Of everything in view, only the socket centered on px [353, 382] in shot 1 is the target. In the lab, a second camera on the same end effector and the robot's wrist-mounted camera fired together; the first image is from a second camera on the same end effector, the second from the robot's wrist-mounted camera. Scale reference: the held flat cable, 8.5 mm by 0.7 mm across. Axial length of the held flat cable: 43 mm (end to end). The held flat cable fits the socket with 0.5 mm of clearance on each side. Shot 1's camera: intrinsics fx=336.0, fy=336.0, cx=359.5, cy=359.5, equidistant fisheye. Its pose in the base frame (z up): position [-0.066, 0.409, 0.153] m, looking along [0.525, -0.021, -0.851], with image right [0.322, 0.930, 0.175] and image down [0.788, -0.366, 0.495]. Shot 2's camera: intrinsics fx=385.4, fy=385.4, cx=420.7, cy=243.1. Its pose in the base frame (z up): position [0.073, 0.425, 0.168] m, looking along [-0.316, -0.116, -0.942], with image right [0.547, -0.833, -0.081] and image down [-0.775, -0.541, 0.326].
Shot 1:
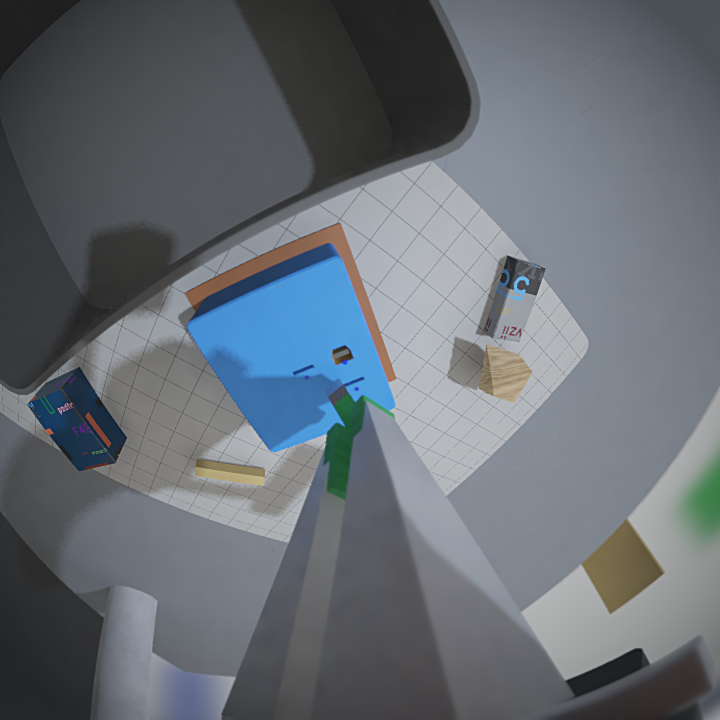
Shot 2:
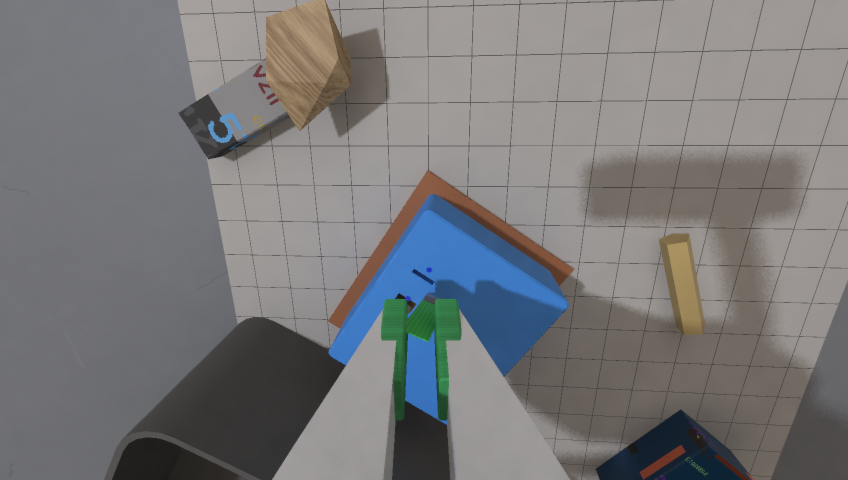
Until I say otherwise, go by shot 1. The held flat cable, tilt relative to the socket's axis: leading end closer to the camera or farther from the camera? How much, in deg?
Closer, 5°
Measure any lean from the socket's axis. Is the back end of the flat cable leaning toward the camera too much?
No
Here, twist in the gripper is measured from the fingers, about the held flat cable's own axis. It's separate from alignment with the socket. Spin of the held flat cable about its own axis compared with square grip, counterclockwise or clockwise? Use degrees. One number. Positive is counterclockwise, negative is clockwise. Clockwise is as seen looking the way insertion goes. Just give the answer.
-20
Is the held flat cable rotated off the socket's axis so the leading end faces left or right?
Left
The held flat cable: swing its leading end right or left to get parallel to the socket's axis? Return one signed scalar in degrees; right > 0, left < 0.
14
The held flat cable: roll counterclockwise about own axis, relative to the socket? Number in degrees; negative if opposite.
15
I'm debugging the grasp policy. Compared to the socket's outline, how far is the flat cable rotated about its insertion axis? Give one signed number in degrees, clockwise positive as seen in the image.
-15°
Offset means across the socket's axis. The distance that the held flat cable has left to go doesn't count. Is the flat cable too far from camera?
No
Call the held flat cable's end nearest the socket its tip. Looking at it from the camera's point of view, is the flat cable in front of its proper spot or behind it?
front
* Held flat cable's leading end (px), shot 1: (332, 385)
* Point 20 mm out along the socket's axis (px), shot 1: (362, 410)
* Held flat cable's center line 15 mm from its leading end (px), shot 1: (345, 406)
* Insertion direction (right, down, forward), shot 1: [-0.18, -0.50, 0.85]
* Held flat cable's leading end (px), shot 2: (437, 297)
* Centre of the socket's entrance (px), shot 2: (423, 277)
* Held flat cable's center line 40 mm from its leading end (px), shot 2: (416, 331)
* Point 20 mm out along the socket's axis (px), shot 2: (418, 301)
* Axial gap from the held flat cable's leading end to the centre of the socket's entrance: 1.5 mm
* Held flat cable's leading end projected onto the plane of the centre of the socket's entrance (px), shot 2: (437, 296)
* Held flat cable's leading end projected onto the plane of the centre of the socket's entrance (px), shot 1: (331, 383)
